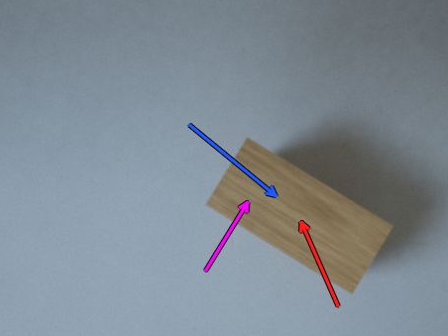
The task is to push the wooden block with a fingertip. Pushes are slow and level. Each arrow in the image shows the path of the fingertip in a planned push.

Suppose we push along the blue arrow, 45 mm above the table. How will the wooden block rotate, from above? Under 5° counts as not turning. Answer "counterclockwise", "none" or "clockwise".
none
